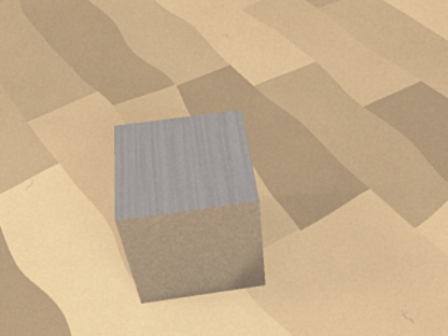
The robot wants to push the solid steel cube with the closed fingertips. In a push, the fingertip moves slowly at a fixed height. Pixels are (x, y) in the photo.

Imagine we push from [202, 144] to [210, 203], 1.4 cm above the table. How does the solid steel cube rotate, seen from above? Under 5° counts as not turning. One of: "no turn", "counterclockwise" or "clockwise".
clockwise
